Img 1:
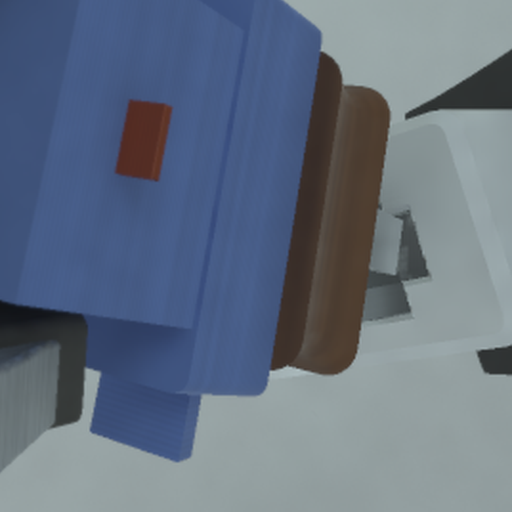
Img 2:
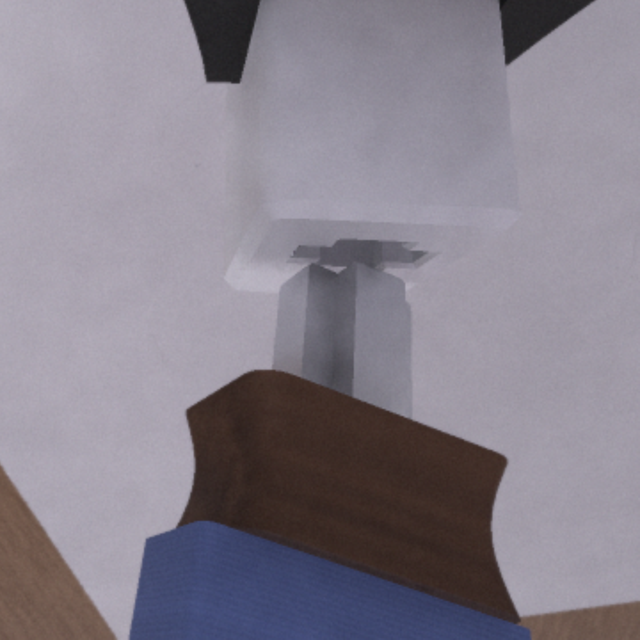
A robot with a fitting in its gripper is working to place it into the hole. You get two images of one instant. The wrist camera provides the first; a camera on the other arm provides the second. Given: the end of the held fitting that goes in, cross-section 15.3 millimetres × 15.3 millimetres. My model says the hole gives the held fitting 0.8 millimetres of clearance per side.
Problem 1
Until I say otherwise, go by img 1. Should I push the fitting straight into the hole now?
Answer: Not yet. Swing the fitting's back end 9° down in the image and 18° farther from the camera, pivoting on its tip. Roll it 21° counterclockwise, as seen from its back end. Move the fitting 2.6 mm down in the image and 1.1 mm farther from the camera. Then push it straight in.
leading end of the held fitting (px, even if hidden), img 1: (343, 238)
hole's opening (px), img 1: (363, 255)
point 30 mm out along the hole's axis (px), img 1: (217, 278)
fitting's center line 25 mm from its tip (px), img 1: (270, 210)
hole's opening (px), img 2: (359, 257)
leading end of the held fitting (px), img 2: (344, 292)
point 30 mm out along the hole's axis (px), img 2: (368, 490)
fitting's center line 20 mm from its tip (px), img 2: (338, 436)
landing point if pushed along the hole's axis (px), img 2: (343, 254)
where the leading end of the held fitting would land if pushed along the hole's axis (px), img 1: (365, 235)
